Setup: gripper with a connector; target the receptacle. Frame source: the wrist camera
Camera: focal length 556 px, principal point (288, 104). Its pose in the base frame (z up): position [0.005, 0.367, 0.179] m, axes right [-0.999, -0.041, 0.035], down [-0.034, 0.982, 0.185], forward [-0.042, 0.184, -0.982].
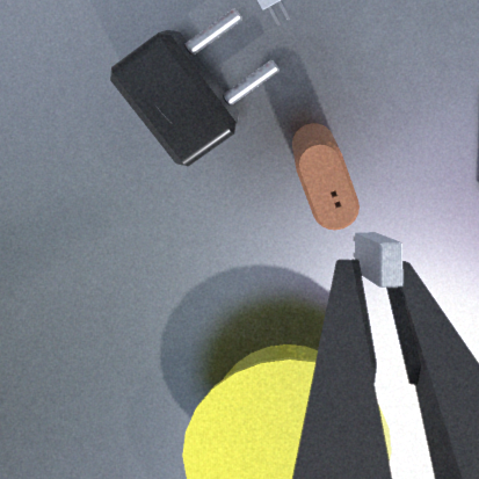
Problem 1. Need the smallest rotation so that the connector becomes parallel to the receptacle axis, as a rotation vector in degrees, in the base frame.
[-16, 8, 0]
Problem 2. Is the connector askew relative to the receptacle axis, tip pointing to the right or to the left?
Left
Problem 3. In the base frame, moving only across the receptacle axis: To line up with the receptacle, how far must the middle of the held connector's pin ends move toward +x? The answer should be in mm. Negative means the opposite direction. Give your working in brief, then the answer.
Move to the right ≈ -0.8 mm, along [-0.93, -0.36, 0.00]
Move further from the camera ≈ 3.7 mm, along [-0.36, 0.93, 0.00]
x: -0.8 × -0.93 + 3.7 × -0.36 = -0.6 mm
Answer: -0.6
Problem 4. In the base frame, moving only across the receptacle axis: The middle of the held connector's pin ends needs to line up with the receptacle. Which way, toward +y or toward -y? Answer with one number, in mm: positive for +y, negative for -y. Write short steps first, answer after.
Move to the right ≈ -0.8 mm, along [-0.93, -0.36, 0.00]
Move further from the camera ≈ 3.7 mm, along [-0.36, 0.93, 0.00]
y: -0.8 × -0.36 + 3.7 × 0.93 = 3.7 mm
Answer: 3.7
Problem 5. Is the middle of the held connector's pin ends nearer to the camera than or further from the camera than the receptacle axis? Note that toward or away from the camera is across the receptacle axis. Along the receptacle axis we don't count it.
Nearer
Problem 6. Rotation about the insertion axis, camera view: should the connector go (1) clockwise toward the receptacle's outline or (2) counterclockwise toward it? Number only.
2
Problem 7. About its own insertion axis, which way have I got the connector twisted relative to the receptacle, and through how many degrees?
Clockwise, through 21 degrees.
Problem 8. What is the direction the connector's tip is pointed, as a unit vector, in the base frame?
[0.14, 0.28, -0.95]
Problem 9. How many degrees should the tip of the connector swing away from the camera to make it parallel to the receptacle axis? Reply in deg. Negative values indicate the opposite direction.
-12
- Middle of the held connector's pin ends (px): (355, 246)
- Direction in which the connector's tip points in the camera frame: [-0.19, 0.09, 0.98]
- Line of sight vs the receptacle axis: 21 degrees
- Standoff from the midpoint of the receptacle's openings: 40.0 mm
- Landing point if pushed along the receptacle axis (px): (334, 187)
